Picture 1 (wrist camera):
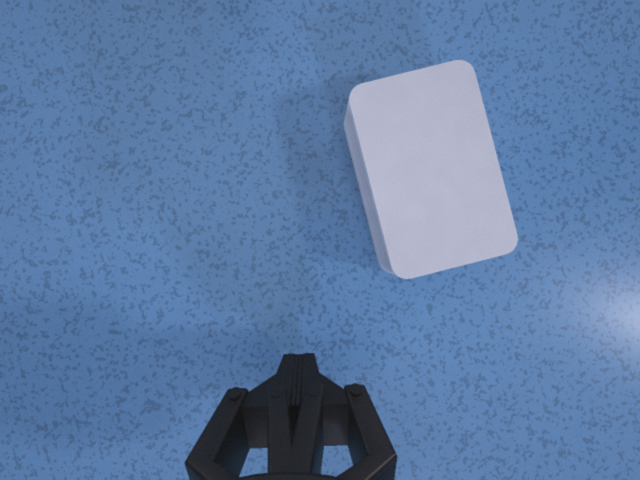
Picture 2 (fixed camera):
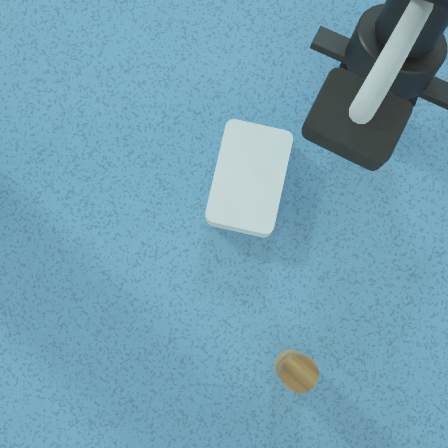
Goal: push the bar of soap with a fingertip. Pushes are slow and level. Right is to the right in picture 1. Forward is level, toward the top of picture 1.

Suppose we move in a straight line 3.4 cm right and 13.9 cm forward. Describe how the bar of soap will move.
It slides, and turns clockwise by about 10° (seen from above).

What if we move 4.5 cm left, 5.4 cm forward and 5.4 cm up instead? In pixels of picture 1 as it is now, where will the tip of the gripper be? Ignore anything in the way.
(107, 257)

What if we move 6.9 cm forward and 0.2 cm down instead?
(300, 219)

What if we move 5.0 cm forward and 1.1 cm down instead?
(301, 259)
